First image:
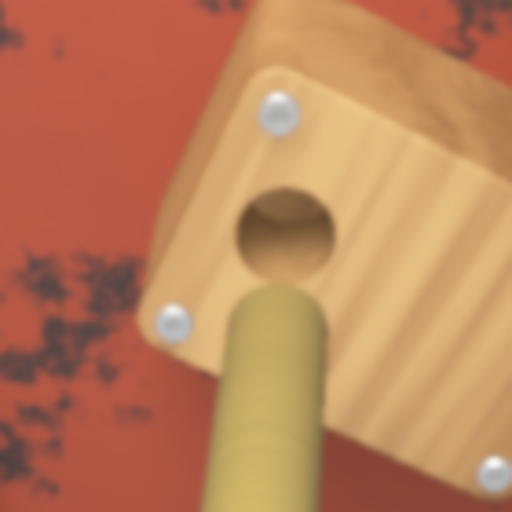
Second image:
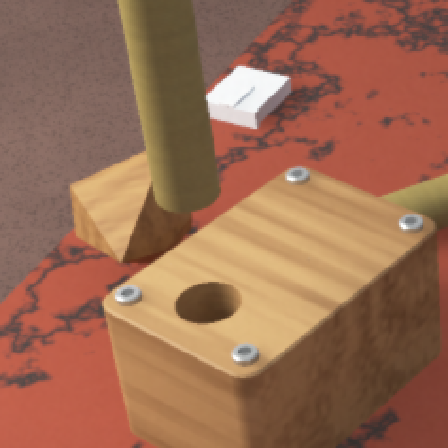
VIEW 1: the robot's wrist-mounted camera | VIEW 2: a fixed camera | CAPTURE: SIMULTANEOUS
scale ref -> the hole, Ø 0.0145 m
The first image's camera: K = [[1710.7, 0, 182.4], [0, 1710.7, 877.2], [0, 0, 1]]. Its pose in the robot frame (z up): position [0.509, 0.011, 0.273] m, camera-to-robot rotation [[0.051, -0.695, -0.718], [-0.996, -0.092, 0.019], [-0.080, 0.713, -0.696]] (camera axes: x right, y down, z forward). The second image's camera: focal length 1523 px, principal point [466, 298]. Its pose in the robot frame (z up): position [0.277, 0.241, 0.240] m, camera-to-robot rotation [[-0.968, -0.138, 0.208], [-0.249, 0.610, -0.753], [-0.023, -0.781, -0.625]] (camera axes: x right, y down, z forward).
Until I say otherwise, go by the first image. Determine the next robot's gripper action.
It's lined up and straight, so push it straight in.
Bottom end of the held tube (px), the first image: [277, 331]
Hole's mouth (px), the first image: [285, 237]
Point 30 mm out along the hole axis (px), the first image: [276, 341]
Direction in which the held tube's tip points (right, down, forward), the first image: [0.09, -0.71, 0.70]
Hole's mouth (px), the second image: [208, 302]
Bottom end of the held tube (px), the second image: [188, 193]
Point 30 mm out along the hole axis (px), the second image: [189, 187]
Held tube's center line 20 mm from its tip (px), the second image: [173, 109]
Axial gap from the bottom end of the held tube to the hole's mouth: 28.3 mm
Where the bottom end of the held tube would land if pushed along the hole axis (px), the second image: [206, 302]
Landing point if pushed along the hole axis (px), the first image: [285, 233]
